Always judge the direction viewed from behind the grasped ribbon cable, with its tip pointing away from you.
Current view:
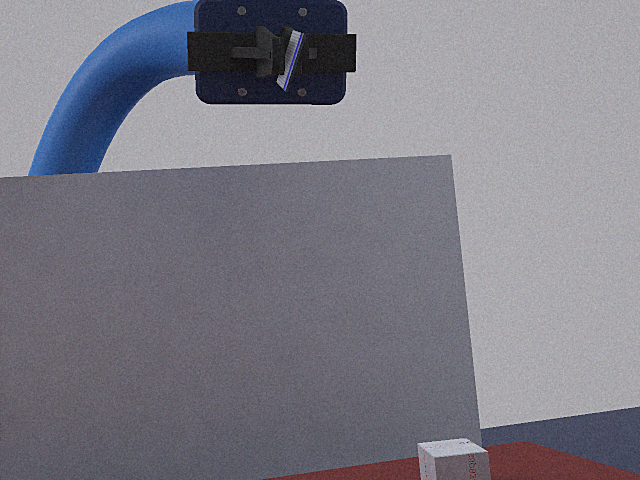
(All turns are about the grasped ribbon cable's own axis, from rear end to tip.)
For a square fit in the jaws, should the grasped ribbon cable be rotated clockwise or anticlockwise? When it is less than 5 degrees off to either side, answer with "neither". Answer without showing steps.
clockwise
